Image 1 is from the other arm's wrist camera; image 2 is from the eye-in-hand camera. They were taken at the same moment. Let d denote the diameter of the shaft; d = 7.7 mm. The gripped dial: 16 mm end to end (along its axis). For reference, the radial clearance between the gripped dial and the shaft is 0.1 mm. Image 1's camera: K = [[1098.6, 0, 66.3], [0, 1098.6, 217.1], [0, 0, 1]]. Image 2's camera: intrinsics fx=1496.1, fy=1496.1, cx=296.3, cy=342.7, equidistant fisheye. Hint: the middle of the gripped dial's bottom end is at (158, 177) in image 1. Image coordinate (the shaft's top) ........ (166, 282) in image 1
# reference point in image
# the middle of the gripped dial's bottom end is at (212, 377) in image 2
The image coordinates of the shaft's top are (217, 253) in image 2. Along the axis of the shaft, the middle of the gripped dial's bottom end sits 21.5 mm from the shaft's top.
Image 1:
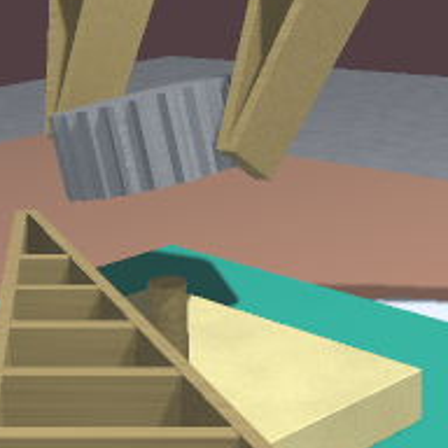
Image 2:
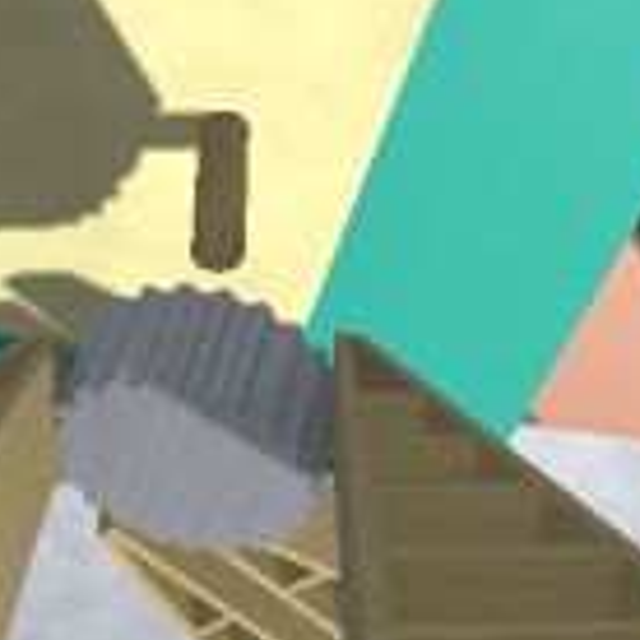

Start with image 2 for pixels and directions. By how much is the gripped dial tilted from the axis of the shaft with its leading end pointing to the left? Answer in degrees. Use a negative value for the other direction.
-12.3
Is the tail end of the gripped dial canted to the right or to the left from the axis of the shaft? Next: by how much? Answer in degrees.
left, 12.3°
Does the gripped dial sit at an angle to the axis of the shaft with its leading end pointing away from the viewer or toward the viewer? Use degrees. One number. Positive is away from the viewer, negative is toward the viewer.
-1.0
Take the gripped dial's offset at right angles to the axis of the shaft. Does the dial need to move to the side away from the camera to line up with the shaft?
No
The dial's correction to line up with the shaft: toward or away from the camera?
Toward
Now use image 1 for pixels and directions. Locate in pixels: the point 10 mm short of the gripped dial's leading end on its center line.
(146, 126)
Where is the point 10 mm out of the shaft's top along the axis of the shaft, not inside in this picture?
(164, 233)
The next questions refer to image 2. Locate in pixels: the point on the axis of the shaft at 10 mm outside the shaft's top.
(215, 305)
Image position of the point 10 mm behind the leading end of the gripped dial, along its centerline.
(192, 435)
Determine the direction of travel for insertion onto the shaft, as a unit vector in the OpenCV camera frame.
[0.00, -0.75, 0.66]
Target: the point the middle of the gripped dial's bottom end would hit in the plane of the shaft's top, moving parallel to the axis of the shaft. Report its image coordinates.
(217, 260)
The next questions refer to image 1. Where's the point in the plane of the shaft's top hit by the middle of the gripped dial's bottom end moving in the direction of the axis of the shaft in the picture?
(162, 284)
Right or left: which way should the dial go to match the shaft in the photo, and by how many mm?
Right, 1 mm
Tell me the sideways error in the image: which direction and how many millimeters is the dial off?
Left, 1 mm
